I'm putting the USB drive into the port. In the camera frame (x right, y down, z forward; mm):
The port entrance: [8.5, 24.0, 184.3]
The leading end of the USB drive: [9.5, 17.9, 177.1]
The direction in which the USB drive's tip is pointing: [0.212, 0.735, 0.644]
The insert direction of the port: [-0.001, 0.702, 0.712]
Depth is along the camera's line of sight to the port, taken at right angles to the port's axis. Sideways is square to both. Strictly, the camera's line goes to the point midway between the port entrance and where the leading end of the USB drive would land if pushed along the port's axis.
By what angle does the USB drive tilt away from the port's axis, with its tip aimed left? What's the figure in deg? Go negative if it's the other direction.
-13
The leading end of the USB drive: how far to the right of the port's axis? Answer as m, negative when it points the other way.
0.0010
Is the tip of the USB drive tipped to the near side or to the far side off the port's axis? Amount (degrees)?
Near side, 3 degrees
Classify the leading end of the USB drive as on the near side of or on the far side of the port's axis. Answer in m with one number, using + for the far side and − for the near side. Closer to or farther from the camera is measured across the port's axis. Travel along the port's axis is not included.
-0.0006
